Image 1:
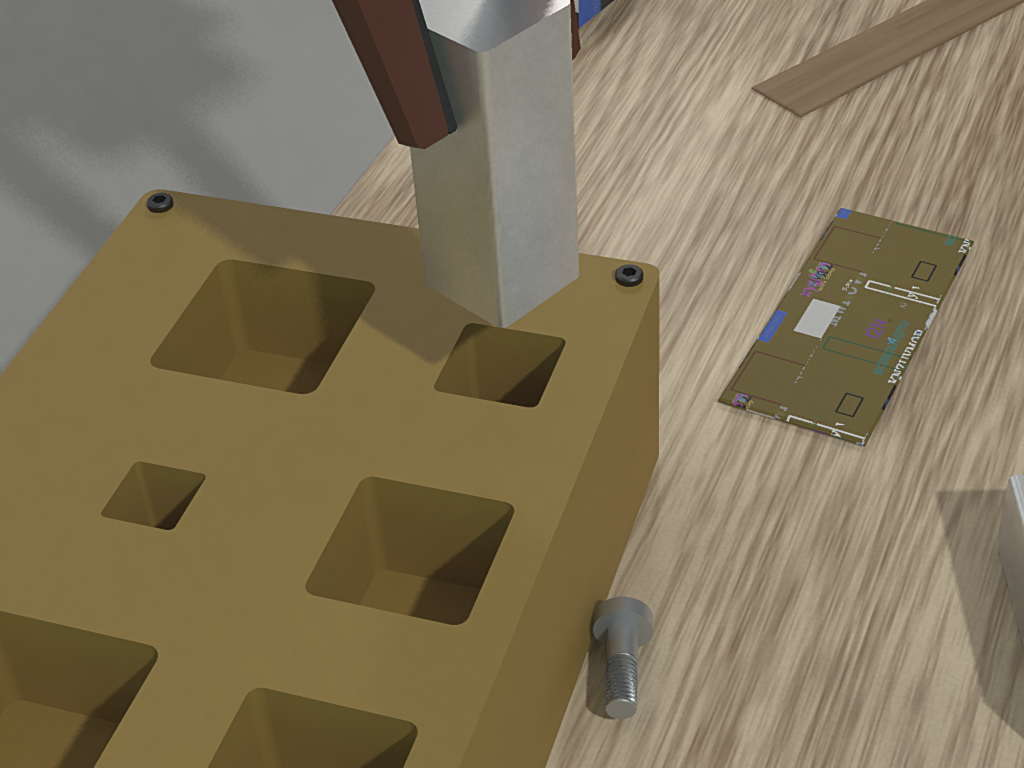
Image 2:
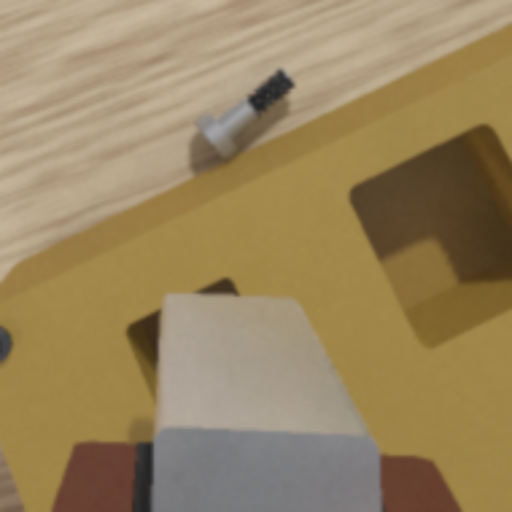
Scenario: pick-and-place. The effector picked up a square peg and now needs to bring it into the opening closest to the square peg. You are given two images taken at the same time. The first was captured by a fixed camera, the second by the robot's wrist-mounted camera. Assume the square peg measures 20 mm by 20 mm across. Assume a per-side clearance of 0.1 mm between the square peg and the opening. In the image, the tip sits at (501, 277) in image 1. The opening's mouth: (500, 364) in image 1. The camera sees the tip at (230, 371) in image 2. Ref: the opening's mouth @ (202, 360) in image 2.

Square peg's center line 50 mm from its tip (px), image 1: (483, 25)
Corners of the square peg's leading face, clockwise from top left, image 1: (420, 282), (501, 229), (583, 273), (502, 330)
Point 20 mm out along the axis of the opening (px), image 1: (494, 280)
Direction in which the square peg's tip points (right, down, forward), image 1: [0.05, 0.74, 0.67]
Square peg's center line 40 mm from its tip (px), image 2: (253, 491)
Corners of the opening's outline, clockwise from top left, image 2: (122, 327), (230, 274), (284, 393), (173, 448)
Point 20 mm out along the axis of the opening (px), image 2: (206, 400)
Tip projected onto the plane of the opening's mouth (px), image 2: (221, 325)
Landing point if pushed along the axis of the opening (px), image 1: (509, 385)
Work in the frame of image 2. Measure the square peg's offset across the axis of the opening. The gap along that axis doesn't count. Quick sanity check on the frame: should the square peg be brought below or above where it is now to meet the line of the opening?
Below
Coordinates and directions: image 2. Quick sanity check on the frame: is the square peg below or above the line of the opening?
Above
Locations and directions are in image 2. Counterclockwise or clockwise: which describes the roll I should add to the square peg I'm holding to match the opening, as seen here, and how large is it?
Counterclockwise, 26°.
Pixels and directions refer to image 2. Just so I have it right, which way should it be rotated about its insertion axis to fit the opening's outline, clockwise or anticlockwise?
Anticlockwise
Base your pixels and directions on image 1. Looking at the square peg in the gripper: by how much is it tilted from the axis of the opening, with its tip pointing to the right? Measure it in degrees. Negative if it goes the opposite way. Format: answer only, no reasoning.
0
